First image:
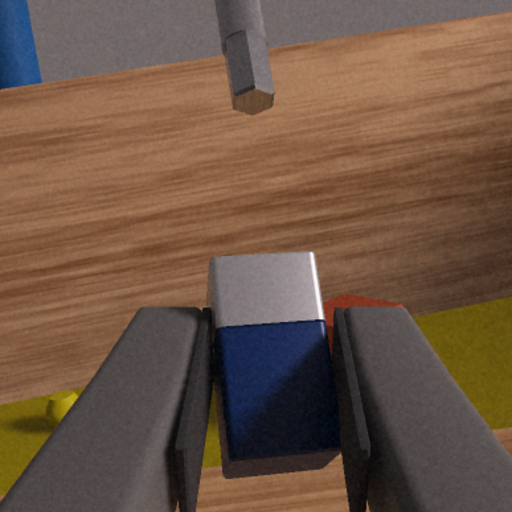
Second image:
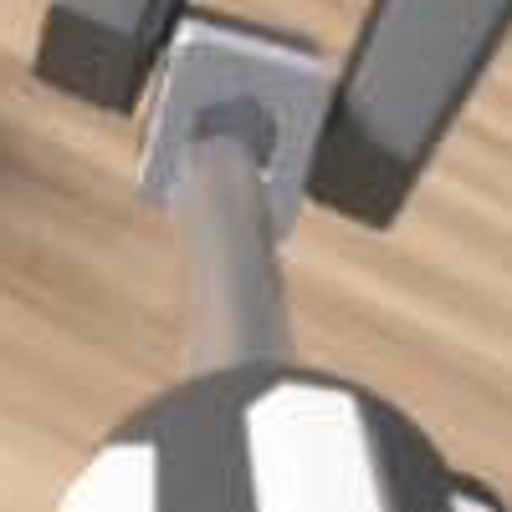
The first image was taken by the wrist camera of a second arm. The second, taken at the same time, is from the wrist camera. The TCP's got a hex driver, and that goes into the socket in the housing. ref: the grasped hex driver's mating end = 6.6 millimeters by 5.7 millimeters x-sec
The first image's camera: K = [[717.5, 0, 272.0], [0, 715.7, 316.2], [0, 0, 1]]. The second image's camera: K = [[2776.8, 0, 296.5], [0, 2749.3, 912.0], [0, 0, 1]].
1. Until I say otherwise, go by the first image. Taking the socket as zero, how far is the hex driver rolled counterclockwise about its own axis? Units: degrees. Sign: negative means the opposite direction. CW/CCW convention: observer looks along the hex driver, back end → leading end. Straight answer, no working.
-1
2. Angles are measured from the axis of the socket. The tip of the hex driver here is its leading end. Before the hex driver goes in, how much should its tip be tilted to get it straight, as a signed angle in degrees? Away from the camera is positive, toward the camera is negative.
+2°
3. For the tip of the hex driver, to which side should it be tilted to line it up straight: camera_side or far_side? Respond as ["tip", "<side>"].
["tip", "far_side"]
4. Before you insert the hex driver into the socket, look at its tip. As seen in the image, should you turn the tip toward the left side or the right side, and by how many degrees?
The left side, 2 degrees
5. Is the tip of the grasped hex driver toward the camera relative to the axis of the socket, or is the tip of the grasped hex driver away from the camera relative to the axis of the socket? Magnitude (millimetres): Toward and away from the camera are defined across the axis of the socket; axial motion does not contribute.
0 mm
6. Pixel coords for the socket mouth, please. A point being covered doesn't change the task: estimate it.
(257, 276)
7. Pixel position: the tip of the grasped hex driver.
(253, 102)
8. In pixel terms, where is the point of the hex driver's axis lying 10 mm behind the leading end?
(244, 47)
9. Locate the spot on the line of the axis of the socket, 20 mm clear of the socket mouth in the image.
(241, 142)
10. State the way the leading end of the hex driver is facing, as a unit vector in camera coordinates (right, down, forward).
[0.14, 0.91, -0.38]
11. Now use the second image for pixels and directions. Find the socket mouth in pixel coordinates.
(235, 140)
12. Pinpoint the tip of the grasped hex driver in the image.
(216, 176)
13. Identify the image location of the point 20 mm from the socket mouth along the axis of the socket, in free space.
(242, 182)
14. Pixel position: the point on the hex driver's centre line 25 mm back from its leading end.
(227, 261)
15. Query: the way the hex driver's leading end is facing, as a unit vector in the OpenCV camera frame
[-0.05, -0.45, 0.89]
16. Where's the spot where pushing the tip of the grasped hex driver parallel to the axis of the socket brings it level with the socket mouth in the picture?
(209, 122)
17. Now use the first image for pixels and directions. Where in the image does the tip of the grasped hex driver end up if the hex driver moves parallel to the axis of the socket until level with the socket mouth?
(276, 272)
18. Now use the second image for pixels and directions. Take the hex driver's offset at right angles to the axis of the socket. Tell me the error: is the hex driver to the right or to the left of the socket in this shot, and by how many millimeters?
To the left, 2 millimeters
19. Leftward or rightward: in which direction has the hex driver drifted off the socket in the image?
Leftward
